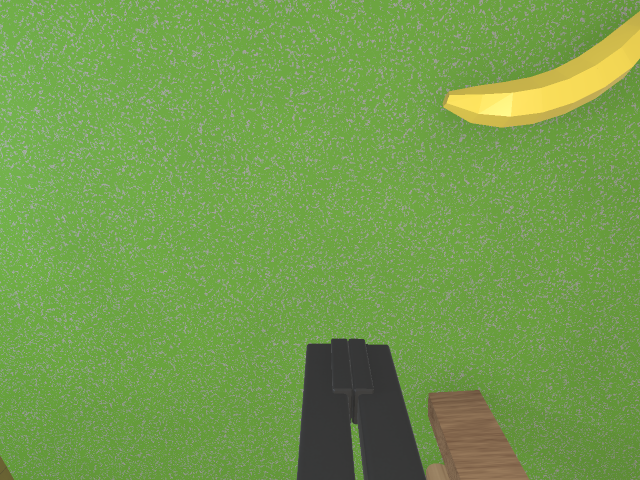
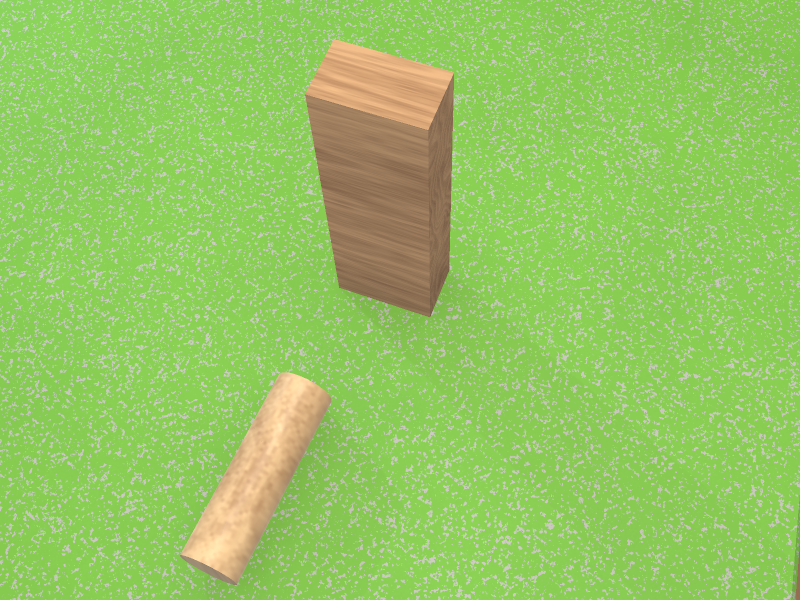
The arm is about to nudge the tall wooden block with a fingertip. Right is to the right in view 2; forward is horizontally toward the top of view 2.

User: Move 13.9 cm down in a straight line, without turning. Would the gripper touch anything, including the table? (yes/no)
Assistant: yes
